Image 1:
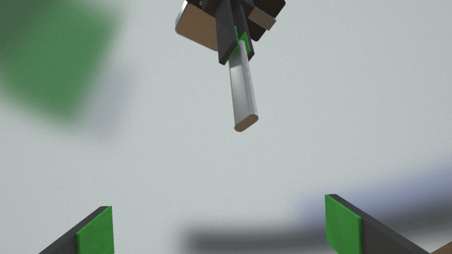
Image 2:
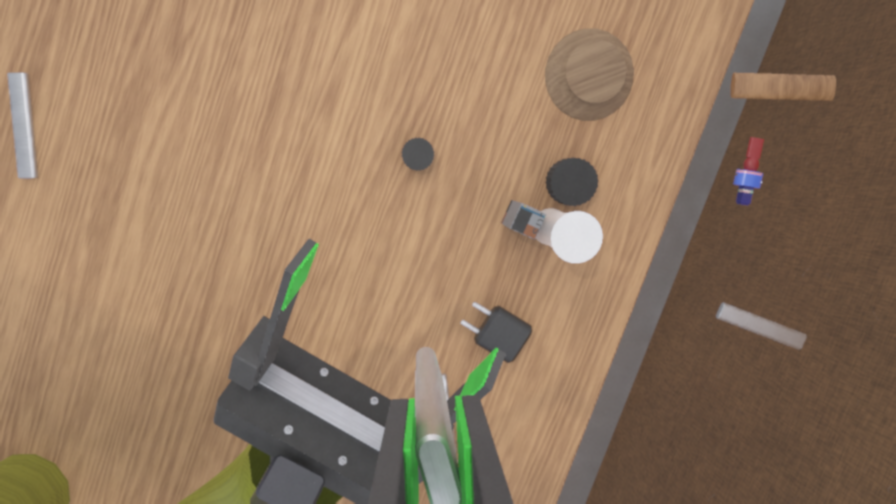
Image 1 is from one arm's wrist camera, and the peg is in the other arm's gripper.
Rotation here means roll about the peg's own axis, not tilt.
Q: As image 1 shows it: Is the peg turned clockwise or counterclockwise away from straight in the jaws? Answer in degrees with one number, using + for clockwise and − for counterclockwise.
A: +14

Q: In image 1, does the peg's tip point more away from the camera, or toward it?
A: Toward

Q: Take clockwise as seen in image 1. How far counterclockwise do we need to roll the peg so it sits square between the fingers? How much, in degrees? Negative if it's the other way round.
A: +14

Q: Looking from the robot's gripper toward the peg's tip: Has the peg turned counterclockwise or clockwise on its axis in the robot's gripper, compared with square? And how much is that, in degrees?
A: 14° counterclockwise

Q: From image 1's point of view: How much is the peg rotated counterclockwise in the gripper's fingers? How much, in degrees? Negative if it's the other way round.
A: -14

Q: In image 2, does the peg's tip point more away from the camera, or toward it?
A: Away
